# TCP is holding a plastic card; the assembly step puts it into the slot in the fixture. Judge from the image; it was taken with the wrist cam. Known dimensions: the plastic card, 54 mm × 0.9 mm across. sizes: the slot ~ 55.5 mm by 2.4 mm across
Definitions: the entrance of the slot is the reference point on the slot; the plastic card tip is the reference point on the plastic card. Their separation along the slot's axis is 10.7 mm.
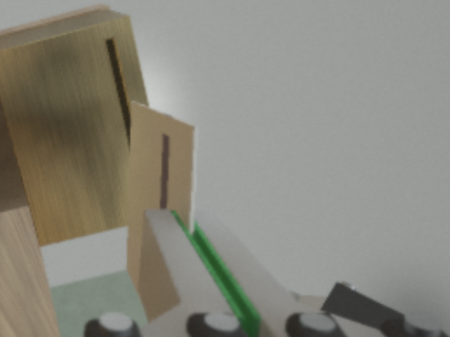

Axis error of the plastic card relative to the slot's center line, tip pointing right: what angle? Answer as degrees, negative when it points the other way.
2
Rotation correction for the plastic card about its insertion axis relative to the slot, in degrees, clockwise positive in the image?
-15
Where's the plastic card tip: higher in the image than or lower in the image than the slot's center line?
Lower
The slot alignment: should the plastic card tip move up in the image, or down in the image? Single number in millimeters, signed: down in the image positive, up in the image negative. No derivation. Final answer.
-18.4
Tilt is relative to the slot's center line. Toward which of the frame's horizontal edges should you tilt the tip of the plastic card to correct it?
Toward the top edge
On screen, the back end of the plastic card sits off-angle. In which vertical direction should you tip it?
Down
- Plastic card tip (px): [130, 185]
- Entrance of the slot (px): [128, 122]
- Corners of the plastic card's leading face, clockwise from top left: [131, 105], [134, 105], [129, 263], [126, 263]
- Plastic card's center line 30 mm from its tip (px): [144, 204]
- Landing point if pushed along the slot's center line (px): [124, 176]
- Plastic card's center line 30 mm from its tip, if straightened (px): [148, 217]
